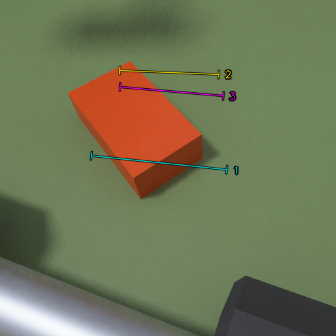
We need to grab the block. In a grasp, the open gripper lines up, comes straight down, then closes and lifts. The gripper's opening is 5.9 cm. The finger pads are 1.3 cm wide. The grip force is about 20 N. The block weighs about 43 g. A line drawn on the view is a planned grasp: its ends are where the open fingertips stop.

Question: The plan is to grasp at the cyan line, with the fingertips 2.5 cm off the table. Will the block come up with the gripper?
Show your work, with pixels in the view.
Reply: Open fingertips: [91, 155] and [226, 169]
Way in: clear.
Between the pads: nothing. They close 0.5 cm short of it.
Answer: No.
